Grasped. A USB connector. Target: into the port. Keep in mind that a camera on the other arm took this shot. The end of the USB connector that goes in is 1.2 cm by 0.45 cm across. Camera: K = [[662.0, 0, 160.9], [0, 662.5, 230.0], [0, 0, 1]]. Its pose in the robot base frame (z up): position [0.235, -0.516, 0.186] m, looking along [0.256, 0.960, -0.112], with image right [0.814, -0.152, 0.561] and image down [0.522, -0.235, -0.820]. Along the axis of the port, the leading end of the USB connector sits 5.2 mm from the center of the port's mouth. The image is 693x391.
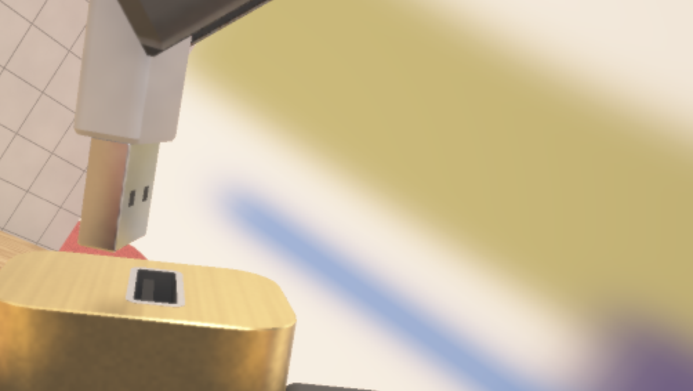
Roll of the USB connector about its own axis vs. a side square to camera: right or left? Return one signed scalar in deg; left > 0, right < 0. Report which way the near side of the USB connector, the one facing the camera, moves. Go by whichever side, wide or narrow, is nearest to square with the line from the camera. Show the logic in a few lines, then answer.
Across its tip, its midline runs from (95, 236) to (131, 244)
Square to the camera, that would run from (94, 237) to (132, 242)
So it's rolled about 18° left
=> 18
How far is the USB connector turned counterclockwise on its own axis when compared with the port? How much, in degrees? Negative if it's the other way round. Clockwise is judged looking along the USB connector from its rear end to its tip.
-15
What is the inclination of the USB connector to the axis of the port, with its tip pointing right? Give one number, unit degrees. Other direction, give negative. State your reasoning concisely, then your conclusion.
Tip at (113, 240)
20 mm back along its center line: (138, 66)
If it were straight, that would be at (129, 64)
The difference has a component of 8.7 px right
At about 9.05 px/mm, that's 8.7 / 9.05 = 1.0 mm
Its rear end leans asin(1.0 / 20) = 3° that way, so its tip points left
=> -3
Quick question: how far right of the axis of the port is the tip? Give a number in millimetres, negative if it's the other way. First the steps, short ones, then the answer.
Tip at (113, 240), port at (156, 285)
Gap along the axis ≈ 5.2 mm
Pushed straight in, it lands at (109, 282)
Its miss has a component of 46.3 px left
Scale that way ≈ 8.4 px/mm
Offset = 46.3 / 8.4 = 5.5 mm
=> -5.5
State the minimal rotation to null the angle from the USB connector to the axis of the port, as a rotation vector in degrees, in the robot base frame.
[1, -3, 1]
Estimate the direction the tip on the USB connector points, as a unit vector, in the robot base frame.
[0.43, -0.02, -0.90]
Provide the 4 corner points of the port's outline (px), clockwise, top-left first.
(137, 269), (175, 272), (177, 305), (132, 300)
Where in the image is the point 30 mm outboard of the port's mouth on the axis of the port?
(183, 25)
